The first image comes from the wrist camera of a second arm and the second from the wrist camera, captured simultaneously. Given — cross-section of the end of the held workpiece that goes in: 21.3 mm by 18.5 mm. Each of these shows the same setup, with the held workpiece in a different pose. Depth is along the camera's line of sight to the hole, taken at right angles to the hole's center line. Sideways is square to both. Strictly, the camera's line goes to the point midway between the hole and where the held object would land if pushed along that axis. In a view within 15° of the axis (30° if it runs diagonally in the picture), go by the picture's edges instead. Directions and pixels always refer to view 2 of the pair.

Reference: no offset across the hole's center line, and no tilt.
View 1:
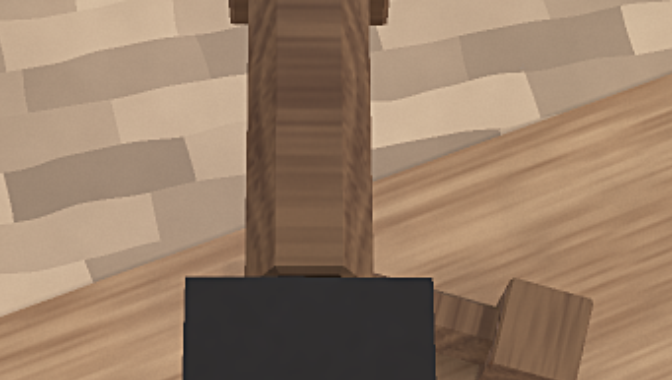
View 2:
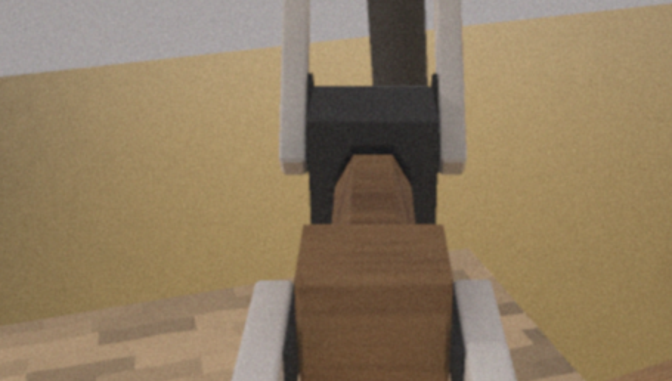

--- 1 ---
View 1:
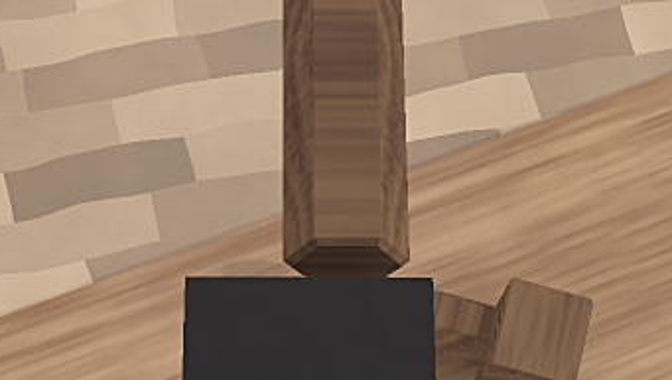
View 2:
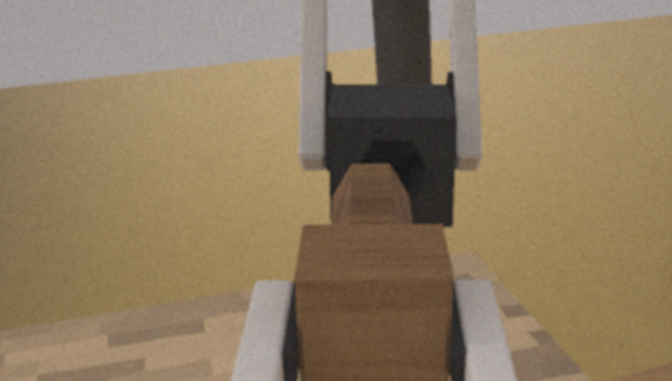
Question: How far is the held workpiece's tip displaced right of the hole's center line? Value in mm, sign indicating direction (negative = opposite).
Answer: -6.4

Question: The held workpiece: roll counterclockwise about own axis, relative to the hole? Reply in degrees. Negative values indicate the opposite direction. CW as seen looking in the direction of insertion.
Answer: 0
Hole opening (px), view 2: x=392, y=173
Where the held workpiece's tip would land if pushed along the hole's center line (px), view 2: x=370, y=181
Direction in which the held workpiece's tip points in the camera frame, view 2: [-0.04, -0.46, 0.89]

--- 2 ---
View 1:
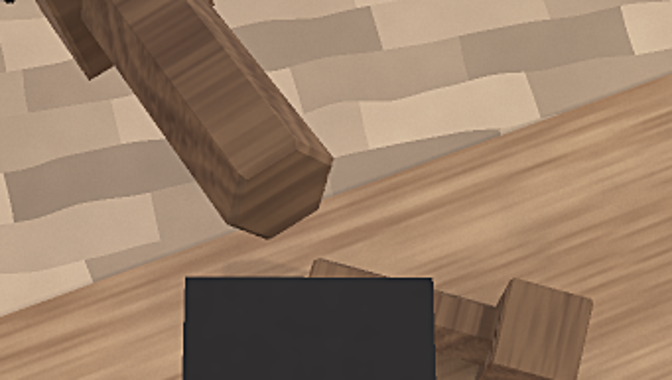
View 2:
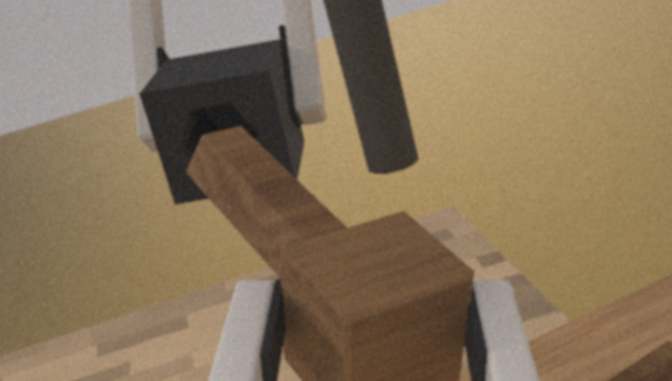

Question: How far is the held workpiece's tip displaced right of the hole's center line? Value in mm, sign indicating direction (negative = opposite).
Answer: 2.7

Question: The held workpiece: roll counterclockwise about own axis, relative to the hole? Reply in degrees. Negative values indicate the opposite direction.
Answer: -10
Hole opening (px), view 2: x=220, y=140
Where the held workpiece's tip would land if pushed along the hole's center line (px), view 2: x=233, y=133
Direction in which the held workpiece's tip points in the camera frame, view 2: [-0.55, -0.55, 0.63]
